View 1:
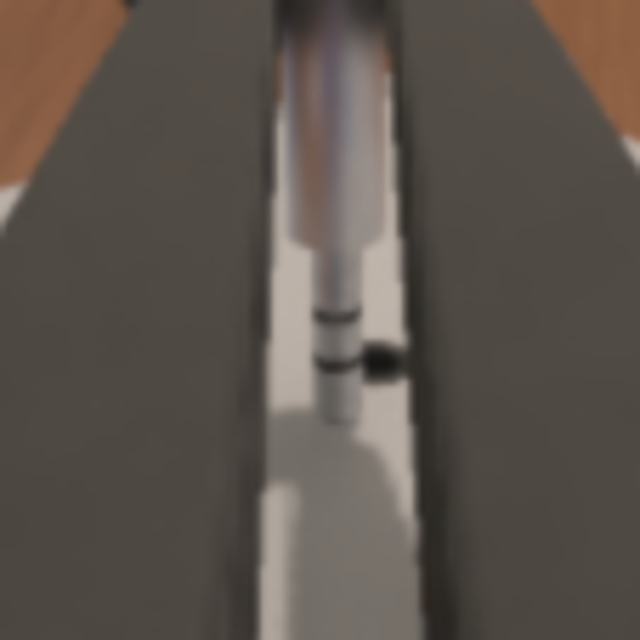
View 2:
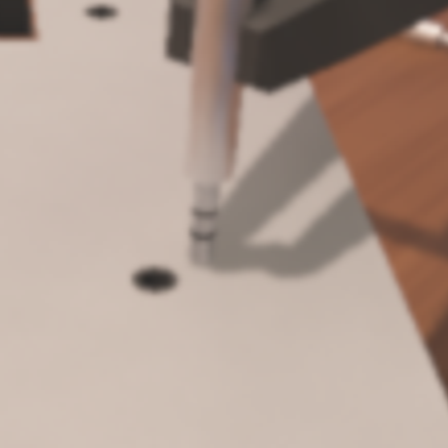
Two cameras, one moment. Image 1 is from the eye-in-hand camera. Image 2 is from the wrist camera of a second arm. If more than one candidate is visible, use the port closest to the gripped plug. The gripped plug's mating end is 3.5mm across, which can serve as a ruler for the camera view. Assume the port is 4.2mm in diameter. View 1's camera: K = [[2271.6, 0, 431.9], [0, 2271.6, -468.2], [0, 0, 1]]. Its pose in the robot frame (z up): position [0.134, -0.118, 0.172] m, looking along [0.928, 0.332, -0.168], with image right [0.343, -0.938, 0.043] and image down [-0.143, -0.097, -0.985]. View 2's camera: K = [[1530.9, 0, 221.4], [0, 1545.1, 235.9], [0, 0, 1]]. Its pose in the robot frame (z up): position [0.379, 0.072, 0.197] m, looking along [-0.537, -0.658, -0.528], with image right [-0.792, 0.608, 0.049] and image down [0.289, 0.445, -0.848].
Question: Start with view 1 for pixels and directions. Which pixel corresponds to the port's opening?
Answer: (372, 362)

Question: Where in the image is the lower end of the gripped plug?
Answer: (338, 416)

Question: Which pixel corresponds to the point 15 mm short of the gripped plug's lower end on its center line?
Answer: (335, 215)

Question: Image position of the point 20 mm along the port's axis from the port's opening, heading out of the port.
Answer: (383, 104)

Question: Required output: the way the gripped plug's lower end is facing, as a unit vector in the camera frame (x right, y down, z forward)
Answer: [0.00, 0.99, 0.17]

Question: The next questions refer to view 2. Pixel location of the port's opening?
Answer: (154, 279)

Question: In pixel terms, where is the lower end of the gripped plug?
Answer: (199, 259)

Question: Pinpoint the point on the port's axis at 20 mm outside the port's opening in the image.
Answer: (159, 147)

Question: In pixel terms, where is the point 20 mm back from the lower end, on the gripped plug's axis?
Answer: (212, 130)

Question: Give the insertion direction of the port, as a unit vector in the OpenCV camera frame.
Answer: [-0.05, 0.85, 0.53]

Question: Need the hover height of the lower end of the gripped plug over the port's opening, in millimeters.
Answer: 0.2 mm

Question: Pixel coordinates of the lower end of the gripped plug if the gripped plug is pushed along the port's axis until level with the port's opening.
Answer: (199, 260)

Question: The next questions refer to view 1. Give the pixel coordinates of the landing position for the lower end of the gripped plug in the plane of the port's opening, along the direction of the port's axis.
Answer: (338, 418)

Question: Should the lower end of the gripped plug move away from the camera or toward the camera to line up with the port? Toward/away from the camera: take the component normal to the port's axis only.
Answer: Away

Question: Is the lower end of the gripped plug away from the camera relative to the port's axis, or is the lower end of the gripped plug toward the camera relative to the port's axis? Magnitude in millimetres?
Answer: Toward, 7.6 mm

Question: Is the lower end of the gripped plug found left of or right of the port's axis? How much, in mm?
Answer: Left, 2.3 mm

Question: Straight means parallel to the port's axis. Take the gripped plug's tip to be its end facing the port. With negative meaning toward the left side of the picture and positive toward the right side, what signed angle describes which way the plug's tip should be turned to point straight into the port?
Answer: -3°

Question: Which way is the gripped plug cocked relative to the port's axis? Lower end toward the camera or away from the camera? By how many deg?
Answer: 0°
